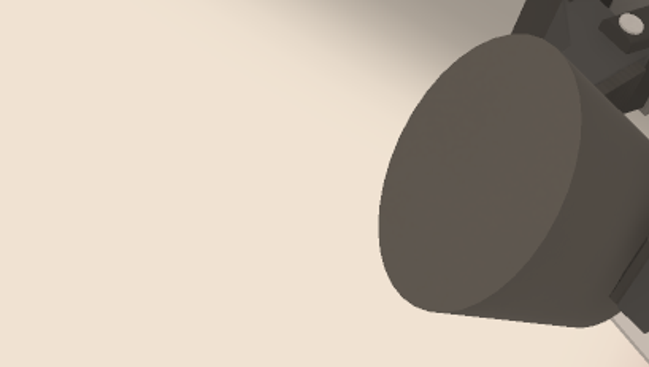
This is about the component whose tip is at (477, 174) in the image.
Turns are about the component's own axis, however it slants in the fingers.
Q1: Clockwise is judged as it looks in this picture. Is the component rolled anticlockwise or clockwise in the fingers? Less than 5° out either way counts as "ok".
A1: anticlockwise
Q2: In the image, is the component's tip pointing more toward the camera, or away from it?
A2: toward
